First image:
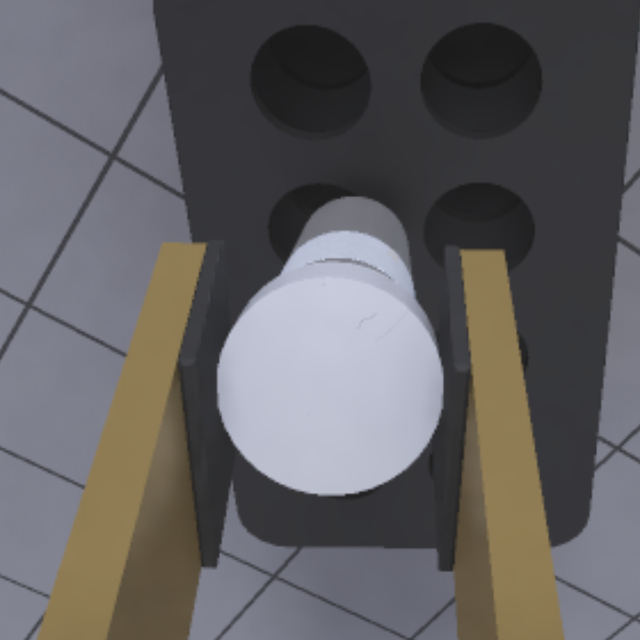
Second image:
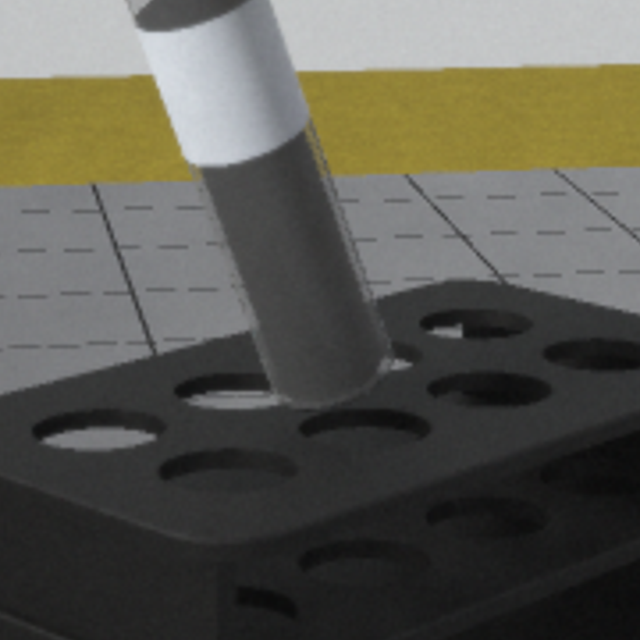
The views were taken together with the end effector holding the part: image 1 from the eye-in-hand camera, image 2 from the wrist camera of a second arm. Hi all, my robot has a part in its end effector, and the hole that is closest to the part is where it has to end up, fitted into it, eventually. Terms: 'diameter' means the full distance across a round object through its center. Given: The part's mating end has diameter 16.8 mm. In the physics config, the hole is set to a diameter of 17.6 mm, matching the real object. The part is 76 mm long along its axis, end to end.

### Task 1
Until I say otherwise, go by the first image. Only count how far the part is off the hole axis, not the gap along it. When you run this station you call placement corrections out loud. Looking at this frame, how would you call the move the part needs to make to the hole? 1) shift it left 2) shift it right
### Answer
1
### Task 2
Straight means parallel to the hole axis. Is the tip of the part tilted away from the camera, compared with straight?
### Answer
Yes
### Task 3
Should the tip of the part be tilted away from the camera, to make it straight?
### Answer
No
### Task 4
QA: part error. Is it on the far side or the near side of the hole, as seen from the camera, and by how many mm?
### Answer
Near side, 1 mm
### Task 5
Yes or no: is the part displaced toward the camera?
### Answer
Yes
